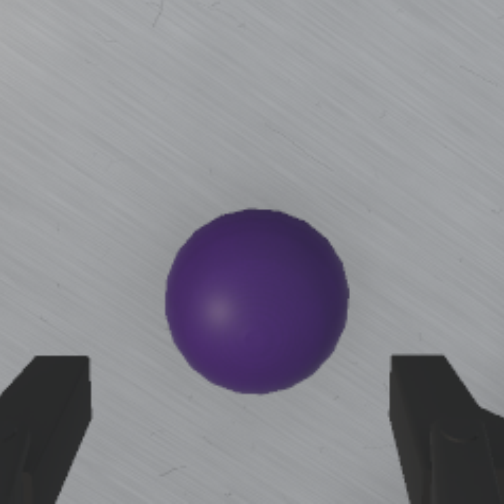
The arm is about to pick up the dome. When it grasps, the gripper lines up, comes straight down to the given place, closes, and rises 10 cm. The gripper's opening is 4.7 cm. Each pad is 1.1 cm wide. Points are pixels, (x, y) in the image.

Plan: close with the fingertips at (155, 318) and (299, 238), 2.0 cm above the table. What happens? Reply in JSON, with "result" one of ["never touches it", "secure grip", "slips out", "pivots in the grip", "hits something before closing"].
{"result": "slips out"}
